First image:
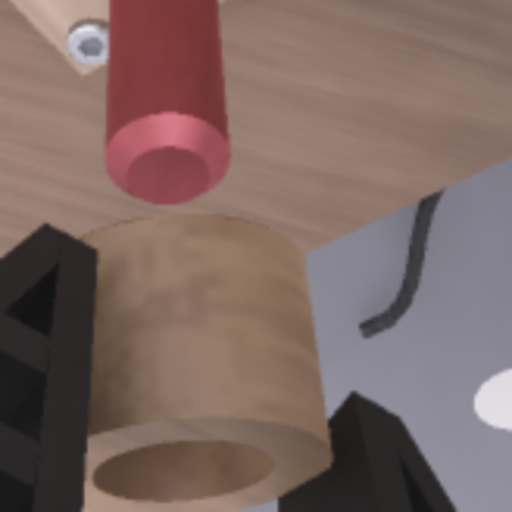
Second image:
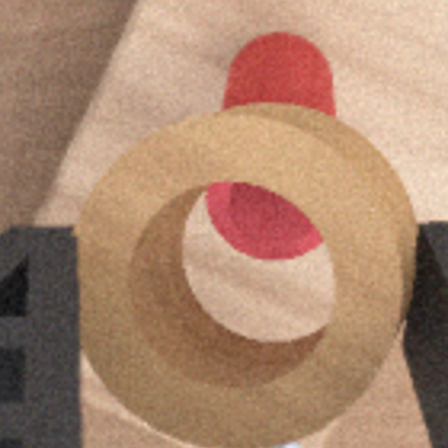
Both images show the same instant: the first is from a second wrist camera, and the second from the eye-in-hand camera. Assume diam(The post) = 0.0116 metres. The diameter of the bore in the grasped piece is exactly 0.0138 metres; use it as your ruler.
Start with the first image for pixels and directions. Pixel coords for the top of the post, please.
[168, 176]
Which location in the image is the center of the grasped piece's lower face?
[171, 275]
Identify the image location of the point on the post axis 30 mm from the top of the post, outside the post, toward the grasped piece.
[176, 505]
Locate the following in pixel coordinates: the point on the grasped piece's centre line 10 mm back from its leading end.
[179, 402]
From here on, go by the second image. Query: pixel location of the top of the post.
[274, 204]
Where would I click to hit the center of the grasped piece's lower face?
[271, 251]
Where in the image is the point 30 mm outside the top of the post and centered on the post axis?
[264, 357]
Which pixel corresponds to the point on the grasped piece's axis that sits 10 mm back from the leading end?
[245, 273]
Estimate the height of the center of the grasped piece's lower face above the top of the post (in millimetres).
10.8 mm
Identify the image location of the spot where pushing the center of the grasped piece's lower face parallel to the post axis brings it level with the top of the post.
[274, 205]
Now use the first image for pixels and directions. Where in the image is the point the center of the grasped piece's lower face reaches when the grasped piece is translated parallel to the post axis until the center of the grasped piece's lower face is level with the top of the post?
[168, 175]
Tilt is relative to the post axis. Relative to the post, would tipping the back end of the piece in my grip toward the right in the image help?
No
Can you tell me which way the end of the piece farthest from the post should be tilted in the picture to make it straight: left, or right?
Left
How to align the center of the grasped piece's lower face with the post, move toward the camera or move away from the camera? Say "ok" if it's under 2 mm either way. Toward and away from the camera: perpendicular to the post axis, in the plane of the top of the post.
ok
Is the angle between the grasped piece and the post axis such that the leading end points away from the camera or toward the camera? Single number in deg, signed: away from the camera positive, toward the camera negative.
-15
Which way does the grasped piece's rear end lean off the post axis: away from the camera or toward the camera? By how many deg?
away, 15°
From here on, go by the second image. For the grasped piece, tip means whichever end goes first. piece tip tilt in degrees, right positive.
10
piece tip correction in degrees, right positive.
-10
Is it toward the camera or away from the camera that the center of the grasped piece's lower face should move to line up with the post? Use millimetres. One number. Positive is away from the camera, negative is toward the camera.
-0.1
